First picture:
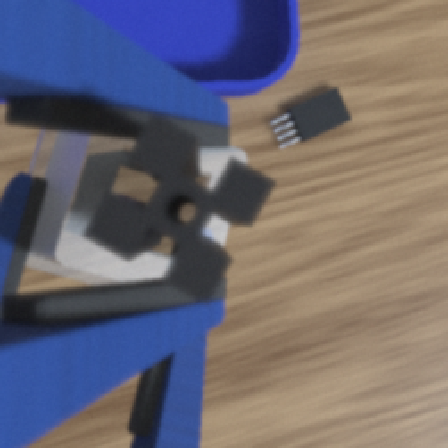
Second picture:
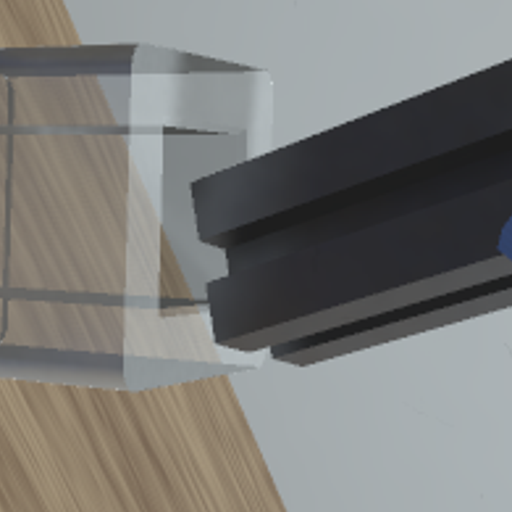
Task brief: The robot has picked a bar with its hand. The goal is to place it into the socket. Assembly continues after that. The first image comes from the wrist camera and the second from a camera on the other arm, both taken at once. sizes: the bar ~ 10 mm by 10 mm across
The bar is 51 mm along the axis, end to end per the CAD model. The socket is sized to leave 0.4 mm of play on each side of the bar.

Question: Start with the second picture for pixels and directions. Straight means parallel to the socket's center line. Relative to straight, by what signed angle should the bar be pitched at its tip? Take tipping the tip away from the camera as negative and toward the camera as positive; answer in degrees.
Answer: +5.2°
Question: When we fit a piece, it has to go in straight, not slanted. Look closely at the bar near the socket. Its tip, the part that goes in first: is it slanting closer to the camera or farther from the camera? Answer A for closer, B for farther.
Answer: B
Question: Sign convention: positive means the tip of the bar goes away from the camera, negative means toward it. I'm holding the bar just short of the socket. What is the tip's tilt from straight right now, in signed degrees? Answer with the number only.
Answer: 5.2
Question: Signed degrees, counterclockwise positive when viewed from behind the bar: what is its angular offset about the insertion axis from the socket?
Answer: -12.7
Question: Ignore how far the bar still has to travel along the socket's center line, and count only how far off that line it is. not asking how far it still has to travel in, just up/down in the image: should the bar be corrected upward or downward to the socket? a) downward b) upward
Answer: b
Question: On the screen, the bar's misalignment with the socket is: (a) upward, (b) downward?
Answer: (b) downward
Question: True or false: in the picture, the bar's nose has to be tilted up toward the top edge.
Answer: True
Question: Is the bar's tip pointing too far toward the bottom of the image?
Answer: Yes
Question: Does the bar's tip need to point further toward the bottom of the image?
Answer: No
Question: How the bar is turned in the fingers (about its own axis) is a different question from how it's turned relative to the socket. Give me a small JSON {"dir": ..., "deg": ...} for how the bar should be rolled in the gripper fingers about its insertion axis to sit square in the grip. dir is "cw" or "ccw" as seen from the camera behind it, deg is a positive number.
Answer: {"dir": "ccw", "deg": 28.1}
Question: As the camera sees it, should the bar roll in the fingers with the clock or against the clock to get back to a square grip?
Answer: against the clock
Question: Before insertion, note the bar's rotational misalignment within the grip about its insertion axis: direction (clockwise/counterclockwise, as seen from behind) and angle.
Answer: Clockwise, 28.1°
